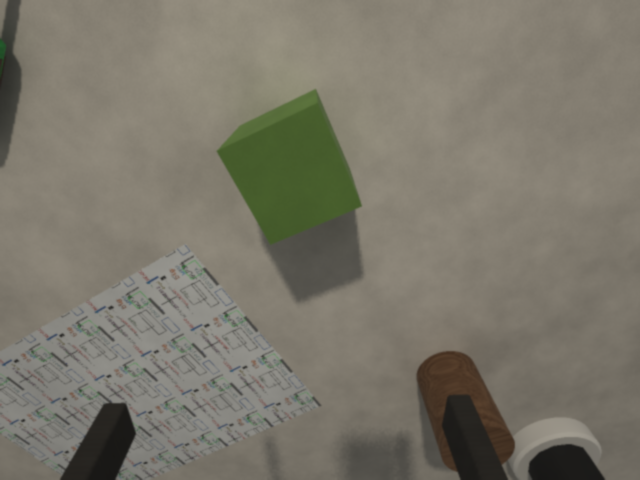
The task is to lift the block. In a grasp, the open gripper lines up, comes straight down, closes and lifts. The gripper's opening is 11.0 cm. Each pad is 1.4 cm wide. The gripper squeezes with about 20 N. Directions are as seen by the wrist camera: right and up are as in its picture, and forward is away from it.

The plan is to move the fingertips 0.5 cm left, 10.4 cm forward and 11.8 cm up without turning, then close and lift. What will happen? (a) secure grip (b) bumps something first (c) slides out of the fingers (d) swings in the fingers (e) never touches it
a

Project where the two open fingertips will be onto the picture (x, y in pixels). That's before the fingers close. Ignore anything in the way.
(205, 151) and (382, 148)

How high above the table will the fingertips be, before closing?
2.9 cm
